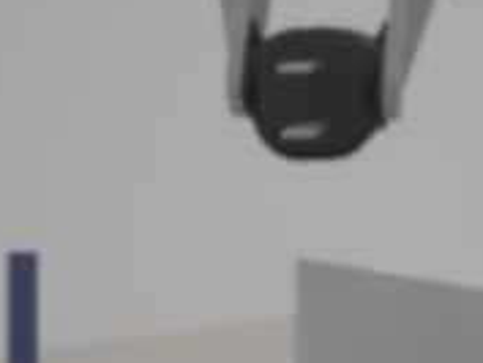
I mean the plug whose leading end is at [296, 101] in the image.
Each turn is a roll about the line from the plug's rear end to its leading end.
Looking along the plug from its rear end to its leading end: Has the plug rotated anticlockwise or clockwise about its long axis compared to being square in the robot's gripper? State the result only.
Clockwise
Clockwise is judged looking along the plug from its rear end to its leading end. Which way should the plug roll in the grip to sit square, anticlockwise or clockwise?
Anticlockwise
